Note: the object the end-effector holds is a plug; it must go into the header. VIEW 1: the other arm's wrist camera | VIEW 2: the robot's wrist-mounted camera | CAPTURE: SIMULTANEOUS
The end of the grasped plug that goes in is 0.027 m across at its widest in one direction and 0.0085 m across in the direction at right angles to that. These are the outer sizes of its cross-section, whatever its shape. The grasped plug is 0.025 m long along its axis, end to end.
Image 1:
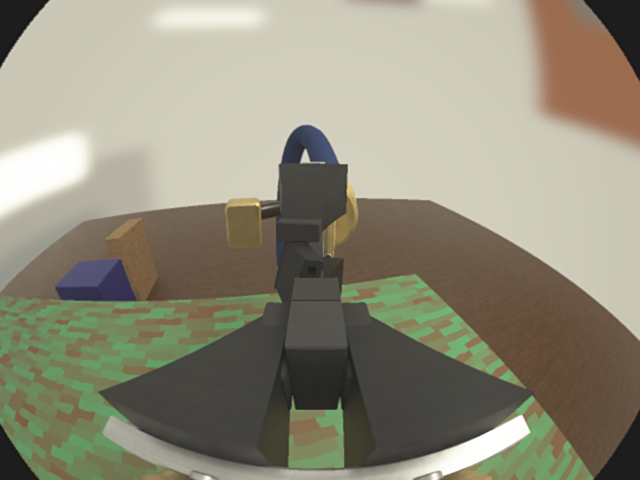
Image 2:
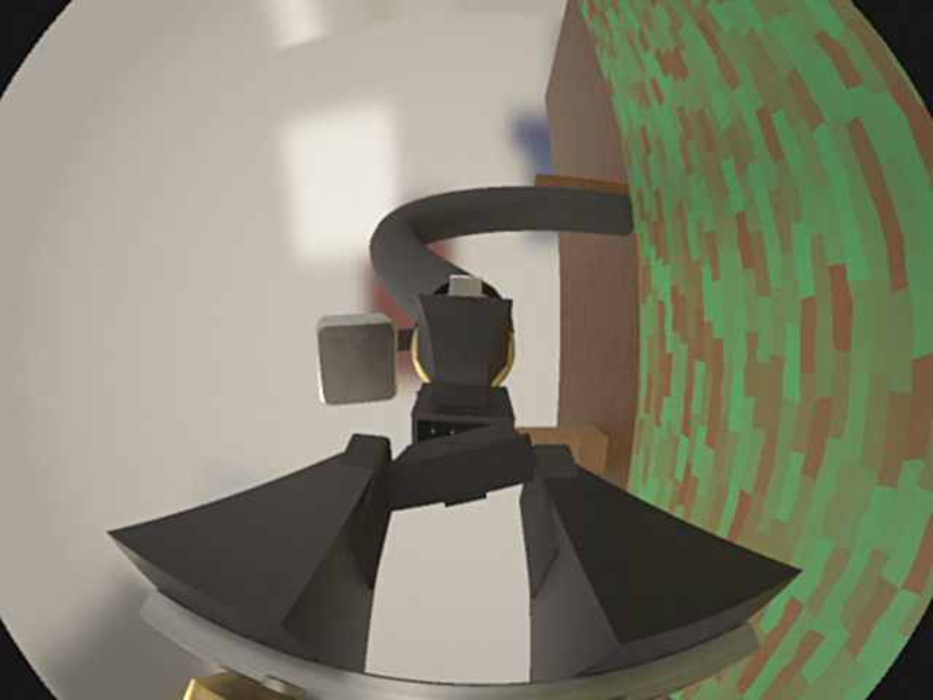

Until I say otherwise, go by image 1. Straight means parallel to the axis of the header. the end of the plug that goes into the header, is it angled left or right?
right

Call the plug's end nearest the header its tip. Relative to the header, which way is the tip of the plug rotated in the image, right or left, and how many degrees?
Right, 21 degrees

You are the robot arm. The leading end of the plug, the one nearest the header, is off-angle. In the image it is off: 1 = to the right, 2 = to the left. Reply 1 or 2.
1

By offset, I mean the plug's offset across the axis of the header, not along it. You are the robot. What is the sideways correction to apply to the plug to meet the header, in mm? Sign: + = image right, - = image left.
+4.1 mm

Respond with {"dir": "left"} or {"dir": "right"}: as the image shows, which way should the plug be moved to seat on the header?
{"dir": "right"}
